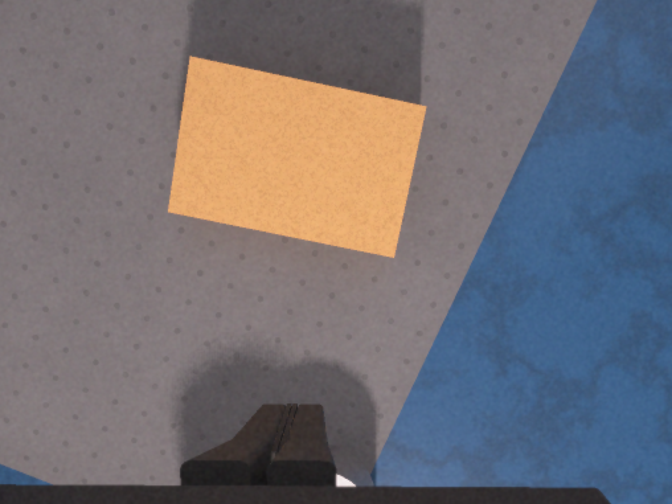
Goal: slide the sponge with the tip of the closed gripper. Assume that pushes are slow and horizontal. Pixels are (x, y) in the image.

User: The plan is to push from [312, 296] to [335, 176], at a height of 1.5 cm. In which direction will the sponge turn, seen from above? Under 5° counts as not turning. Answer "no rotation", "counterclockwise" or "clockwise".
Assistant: counterclockwise
